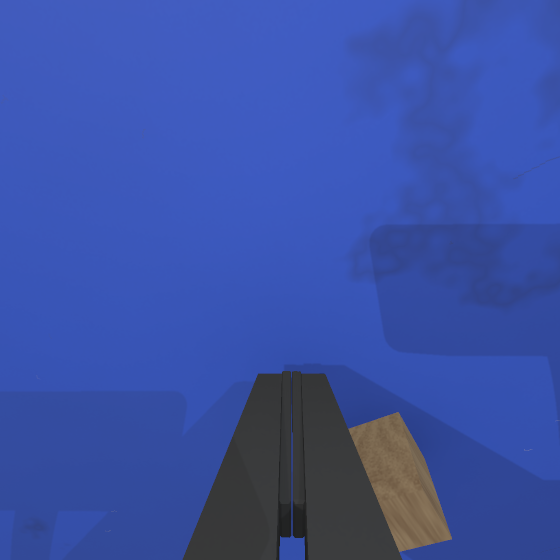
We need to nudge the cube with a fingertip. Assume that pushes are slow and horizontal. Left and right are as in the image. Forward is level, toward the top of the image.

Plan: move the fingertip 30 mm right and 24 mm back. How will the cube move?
It slides, and turns clockwise by about 30° (seen from above).

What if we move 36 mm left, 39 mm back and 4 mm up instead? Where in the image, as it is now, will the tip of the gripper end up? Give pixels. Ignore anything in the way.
[169, 490]

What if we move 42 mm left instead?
[130, 384]

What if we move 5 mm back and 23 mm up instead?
[291, 482]

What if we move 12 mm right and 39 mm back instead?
[330, 480]

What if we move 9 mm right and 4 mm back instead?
[324, 397]
